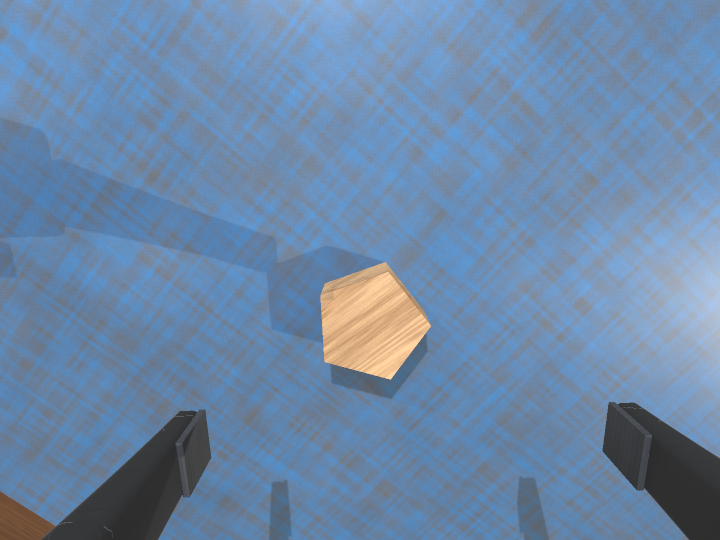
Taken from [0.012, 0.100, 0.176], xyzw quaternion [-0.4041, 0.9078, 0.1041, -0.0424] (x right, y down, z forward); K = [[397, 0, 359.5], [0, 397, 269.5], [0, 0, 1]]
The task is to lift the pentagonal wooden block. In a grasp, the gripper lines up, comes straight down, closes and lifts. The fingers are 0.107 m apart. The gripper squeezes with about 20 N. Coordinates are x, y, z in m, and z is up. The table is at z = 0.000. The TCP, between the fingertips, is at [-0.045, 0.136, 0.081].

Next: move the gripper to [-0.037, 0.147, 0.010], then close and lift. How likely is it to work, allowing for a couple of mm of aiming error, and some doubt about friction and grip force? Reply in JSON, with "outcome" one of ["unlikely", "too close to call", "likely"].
{"outcome": "likely"}
